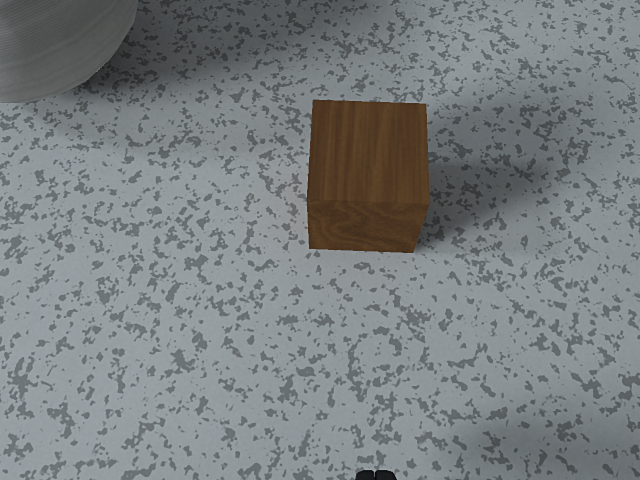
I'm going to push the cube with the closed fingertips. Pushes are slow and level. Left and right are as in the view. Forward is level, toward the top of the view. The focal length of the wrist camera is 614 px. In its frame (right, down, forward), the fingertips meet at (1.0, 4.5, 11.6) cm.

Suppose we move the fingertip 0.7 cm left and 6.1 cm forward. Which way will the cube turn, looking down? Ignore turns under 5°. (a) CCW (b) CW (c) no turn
b

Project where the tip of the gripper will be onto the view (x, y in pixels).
(332, 195)

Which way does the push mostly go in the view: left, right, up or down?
up

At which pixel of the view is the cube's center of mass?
(365, 179)

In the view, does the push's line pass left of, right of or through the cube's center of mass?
Left of it
